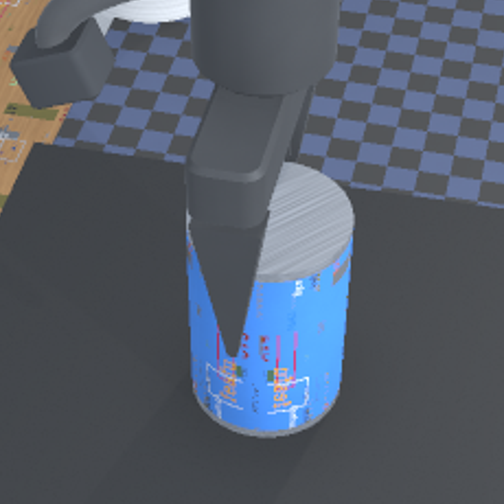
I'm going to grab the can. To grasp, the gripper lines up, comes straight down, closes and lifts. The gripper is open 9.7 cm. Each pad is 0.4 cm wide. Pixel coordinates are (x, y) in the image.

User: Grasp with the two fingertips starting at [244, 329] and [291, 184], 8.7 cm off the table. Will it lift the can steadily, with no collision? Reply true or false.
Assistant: true
